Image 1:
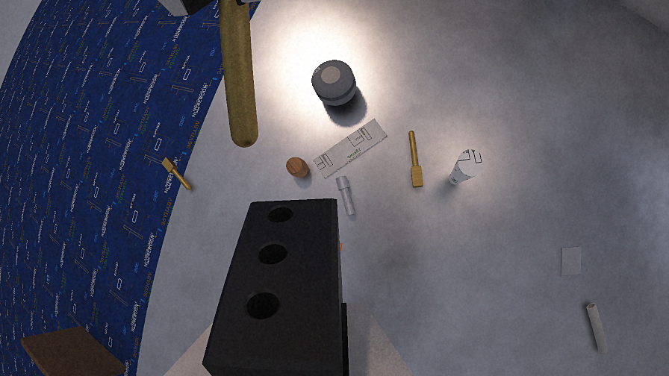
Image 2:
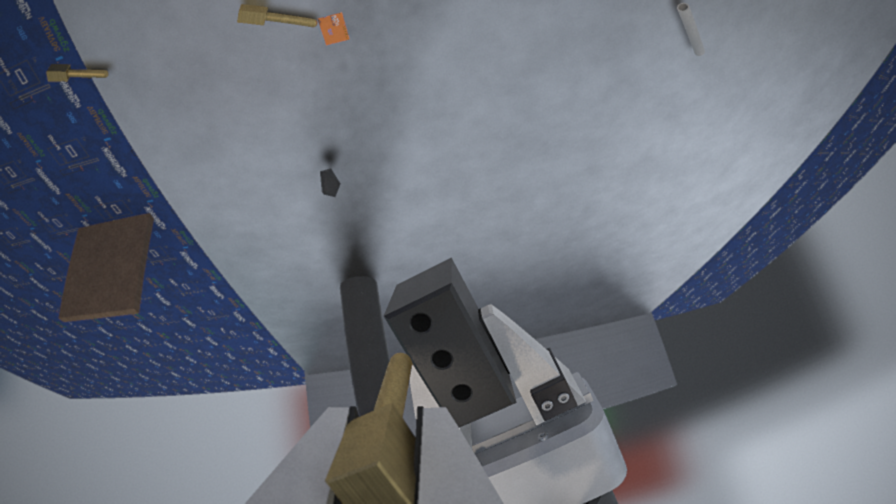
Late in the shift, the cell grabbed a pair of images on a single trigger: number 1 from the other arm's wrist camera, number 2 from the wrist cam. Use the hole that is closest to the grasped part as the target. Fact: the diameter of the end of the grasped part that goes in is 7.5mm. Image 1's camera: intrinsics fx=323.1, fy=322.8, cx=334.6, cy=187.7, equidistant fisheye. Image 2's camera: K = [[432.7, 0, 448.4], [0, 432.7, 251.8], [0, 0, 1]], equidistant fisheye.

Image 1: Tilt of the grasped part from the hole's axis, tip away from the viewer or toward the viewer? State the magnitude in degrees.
Toward, 3°

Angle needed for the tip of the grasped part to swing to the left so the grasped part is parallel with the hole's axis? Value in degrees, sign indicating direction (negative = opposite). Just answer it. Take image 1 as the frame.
-4

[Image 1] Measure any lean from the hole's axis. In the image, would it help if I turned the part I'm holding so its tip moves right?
Yes

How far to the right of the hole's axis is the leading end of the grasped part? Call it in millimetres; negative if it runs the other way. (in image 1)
-6.0

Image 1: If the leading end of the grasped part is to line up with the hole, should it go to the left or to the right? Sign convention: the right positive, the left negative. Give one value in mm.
6.0
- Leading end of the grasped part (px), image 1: (246, 146)
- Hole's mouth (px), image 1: (280, 213)
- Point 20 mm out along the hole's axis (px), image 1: (269, 156)
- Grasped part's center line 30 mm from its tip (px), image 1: (235, 35)
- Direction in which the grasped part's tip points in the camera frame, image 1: [0.01, 0.87, 0.49]
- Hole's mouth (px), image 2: (420, 323)
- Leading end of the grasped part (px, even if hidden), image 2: (401, 359)
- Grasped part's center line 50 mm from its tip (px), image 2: (381, 441)
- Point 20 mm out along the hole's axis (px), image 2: (416, 345)
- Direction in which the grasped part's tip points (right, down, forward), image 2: [-0.01, -0.14, 0.99]
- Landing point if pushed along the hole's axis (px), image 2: (408, 332)
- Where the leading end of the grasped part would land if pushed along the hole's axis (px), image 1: (261, 215)
